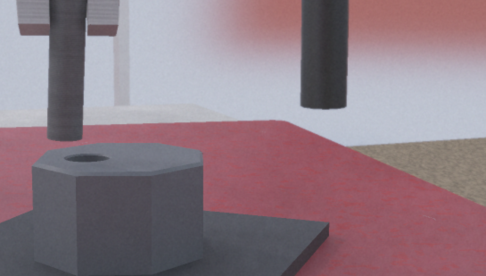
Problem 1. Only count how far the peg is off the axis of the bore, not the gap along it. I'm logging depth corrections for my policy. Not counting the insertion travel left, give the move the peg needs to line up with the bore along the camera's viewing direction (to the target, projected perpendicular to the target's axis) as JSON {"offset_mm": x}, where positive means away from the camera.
{"offset_mm": 7.1}

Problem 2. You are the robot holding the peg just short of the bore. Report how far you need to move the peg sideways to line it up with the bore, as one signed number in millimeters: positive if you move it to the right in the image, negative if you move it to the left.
+7.3 mm

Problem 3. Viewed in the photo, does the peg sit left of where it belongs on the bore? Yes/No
Yes

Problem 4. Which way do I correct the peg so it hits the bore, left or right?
right

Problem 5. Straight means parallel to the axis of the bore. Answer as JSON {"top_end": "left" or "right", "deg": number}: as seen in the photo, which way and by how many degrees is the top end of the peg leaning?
{"top_end": "right", "deg": 3}
